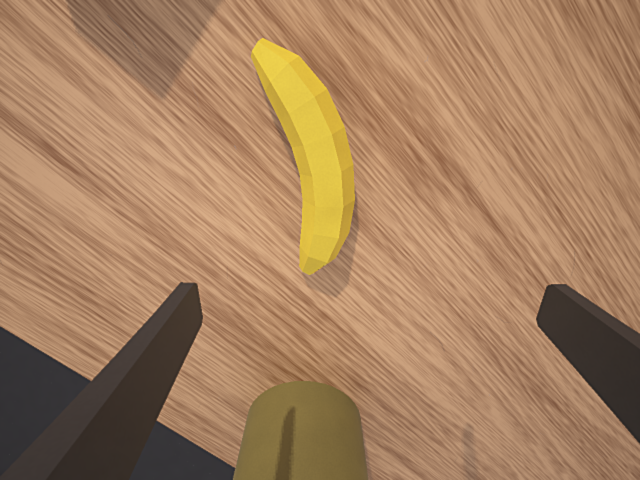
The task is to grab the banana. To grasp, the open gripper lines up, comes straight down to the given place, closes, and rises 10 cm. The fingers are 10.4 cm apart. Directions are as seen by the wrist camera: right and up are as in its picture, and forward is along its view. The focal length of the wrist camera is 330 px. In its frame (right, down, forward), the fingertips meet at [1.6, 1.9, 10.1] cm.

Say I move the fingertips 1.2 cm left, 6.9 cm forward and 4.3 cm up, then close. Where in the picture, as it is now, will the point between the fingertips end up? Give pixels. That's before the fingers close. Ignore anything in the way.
[327, 193]

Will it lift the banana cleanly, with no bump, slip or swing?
Yes

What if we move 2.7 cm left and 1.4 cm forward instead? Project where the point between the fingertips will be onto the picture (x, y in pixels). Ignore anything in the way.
[286, 294]
